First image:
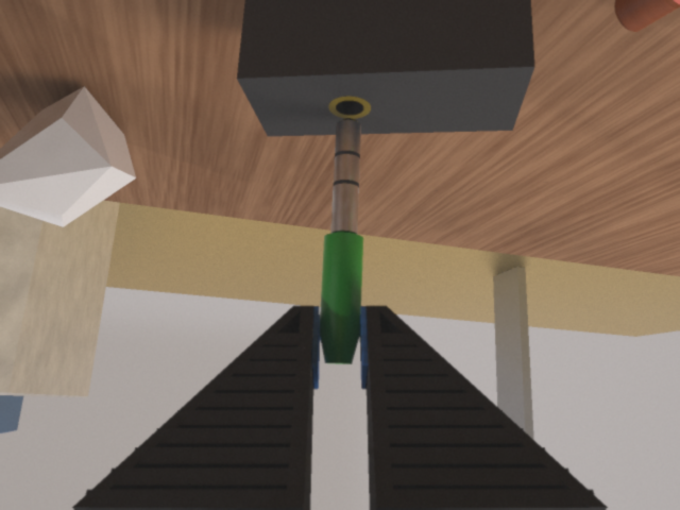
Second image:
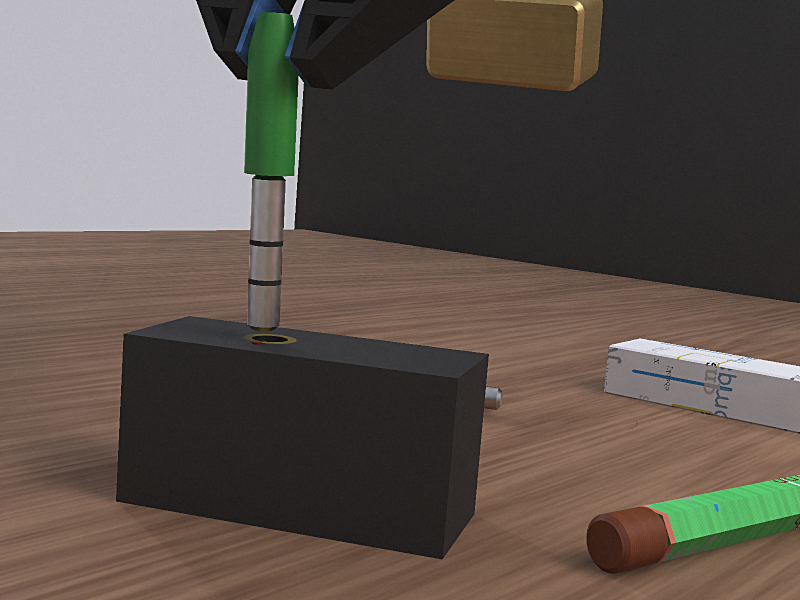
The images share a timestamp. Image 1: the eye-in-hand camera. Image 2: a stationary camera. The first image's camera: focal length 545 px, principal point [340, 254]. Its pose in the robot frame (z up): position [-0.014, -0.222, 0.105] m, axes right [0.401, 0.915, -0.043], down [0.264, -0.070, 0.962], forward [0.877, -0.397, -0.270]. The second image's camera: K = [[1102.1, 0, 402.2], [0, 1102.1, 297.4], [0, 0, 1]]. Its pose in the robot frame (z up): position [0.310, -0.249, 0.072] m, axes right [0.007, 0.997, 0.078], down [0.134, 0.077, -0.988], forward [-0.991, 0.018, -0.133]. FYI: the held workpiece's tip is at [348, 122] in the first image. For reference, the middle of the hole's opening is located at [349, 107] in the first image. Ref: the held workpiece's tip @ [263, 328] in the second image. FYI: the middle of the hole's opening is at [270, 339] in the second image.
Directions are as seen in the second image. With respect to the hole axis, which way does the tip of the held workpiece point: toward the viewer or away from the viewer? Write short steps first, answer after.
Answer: If it were straight, the held workpiece would be seen about 80° from end-on
It's seen about 78° from end-on
Its back end leans 80 - 78 = 2° toward the viewer, so its tip points away from the viewer
Answer: Away
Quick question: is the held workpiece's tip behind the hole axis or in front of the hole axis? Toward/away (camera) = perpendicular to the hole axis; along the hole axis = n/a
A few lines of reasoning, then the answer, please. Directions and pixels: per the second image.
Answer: The second image: tip at [263, 328], hole at [270, 339]
The first image: tip at [348, 122], hole at [349, 107]
Let g be the gap along the axis, d the offset away from the second image's camera, and s the offset to the right in the second image
s ≈ -1.5 mm
In the second image it looks 1.9 mm out along the axis: 0.98 g + 0.18 d = 1.9
In the first image it looks 3.5 mm out along the axis: 0.86 g - 0.44 d - 0.26 s = 3.5
Solving: g = 2.4 mm, d = -2.4 mm
Answer: In front
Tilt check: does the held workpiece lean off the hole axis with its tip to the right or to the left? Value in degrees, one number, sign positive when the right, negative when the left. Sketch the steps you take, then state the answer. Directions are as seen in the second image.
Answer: Tip at [263, 328]
50 mm back along its center line: [273, 66]
If it were straight, that would be at [279, 67]
The difference has a component of 5.9 px to the left
At about 5.38 px/mm, that's 5.9 / 5.38 = 1.1 mm
Its back end leans asin(1.1 / 50) = 1° that way, so its tip points to the right
Answer: 1
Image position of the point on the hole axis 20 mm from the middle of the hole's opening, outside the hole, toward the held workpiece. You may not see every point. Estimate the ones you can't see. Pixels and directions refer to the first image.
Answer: [346, 182]
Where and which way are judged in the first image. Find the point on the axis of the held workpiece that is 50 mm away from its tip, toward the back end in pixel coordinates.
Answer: [340, 321]
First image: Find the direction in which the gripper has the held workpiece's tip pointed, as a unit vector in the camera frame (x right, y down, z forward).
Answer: [0.04, -0.97, 0.23]
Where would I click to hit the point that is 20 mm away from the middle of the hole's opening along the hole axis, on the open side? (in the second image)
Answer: [276, 237]
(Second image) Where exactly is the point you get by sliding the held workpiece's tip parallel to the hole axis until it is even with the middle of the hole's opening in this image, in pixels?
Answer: [262, 340]
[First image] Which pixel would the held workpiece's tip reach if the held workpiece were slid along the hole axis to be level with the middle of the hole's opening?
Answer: [349, 113]
